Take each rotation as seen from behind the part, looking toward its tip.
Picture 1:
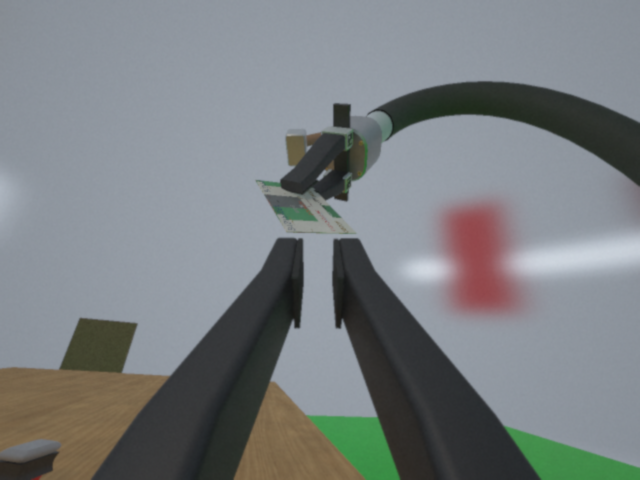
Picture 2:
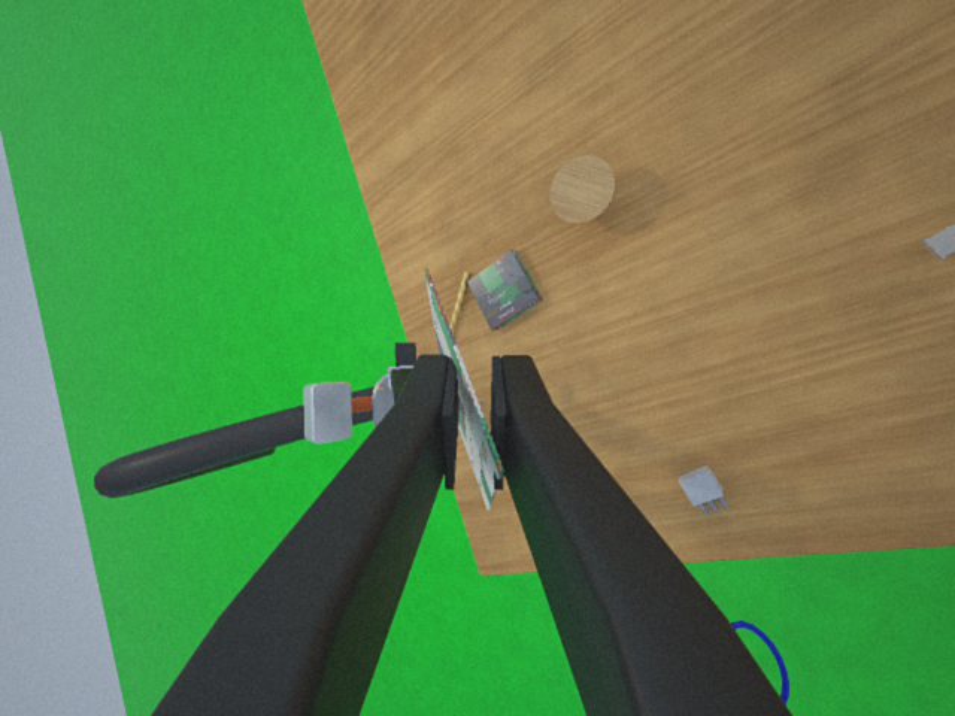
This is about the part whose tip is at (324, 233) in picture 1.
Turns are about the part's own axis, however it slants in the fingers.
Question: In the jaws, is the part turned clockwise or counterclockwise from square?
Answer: counterclockwise

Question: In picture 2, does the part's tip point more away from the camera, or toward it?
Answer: away
